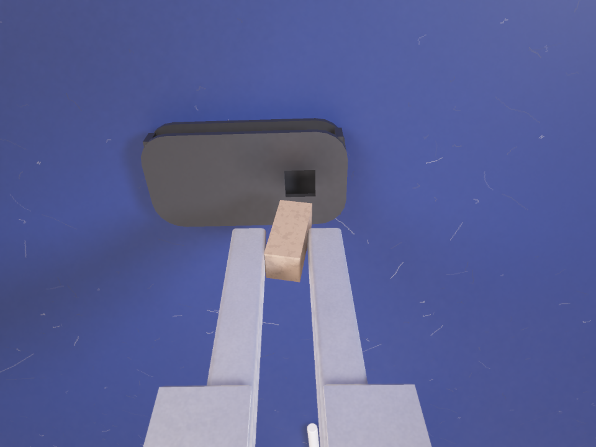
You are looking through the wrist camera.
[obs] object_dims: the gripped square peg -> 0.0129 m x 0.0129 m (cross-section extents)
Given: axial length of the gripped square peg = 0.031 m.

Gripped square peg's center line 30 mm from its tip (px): [282, 267]
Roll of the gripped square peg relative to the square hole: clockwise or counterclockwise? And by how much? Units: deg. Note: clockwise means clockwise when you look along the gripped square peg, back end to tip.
Clockwise, 2°
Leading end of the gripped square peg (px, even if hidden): [296, 213]
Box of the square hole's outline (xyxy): [283, 169, 315, 197]
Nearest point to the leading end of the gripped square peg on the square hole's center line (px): [299, 204]
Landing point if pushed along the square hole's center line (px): [296, 192]
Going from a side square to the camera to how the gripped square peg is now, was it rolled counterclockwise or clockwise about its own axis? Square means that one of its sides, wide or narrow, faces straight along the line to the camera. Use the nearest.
Counterclockwise
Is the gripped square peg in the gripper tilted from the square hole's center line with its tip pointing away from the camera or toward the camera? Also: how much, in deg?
Toward, 7°
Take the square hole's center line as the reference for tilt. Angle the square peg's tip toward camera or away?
away
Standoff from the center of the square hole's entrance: 16 mm
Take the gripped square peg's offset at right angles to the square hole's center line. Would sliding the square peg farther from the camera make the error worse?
Yes
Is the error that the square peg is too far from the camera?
Yes
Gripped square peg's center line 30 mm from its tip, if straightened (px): [295, 261]
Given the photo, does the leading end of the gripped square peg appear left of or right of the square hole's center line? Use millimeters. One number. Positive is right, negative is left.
-1
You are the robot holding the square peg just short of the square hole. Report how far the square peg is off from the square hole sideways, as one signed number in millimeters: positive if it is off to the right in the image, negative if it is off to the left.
-1 mm
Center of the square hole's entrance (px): [300, 183]
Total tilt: 11°
